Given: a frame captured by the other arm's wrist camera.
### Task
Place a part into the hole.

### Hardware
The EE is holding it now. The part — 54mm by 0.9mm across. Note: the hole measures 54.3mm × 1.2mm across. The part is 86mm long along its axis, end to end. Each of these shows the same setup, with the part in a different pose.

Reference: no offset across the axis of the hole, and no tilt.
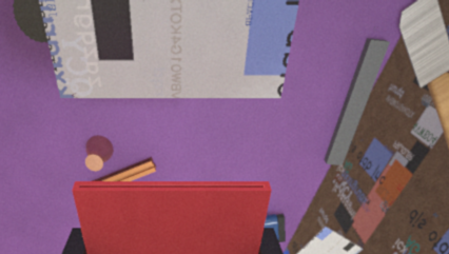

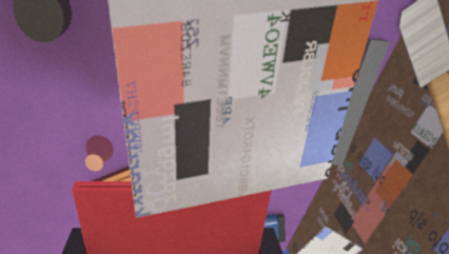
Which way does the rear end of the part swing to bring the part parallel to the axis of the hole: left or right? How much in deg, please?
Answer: Right, 1°
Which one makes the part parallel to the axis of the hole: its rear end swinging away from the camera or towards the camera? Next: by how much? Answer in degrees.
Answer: Towards, 1°
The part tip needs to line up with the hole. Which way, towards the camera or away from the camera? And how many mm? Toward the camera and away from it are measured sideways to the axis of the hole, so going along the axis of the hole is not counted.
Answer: Away, 10.3 mm

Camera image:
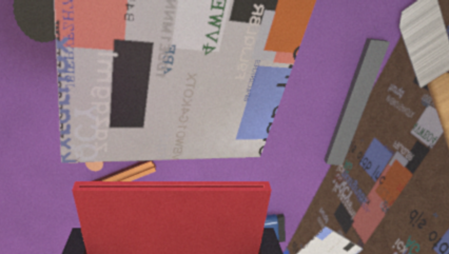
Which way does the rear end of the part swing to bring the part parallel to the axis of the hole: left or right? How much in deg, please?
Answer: Left, 10°
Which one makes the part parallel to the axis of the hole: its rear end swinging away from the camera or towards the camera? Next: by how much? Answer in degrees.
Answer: Towards, 1°
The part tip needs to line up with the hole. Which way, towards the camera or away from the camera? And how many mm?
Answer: Away, 7.0 mm

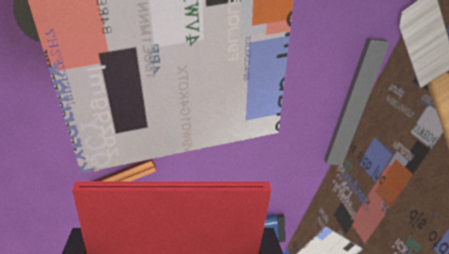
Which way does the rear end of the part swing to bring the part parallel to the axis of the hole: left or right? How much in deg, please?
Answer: Right, 5°
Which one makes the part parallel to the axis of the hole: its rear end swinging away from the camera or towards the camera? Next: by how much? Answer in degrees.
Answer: 0°
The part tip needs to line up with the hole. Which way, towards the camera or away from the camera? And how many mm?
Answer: Away, 2.9 mm

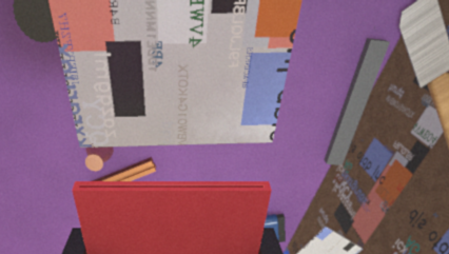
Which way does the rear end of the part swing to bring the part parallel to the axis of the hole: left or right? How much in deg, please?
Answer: 0°
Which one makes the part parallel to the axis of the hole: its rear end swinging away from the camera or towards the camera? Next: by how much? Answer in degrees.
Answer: Away, 3°
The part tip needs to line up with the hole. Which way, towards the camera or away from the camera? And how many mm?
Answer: Towards, 3.9 mm

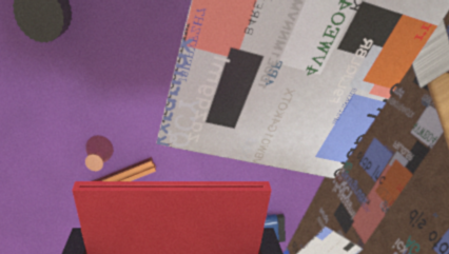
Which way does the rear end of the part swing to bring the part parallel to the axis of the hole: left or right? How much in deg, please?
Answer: Left, 15°
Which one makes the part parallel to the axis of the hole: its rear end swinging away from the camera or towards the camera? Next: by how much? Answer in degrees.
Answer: 0°
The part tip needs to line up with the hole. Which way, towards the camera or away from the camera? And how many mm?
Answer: Towards, 2.5 mm
